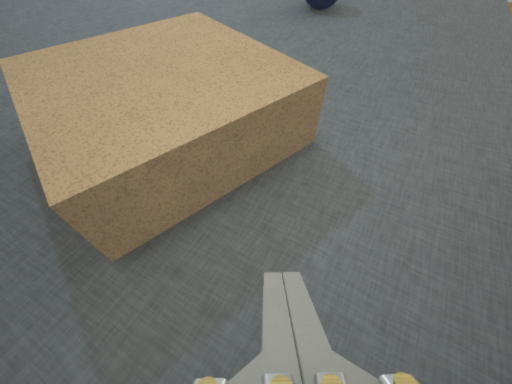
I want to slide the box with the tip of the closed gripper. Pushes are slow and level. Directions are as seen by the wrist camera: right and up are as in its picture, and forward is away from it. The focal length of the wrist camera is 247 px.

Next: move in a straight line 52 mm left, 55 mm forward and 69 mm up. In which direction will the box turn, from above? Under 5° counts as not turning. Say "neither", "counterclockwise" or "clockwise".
neither
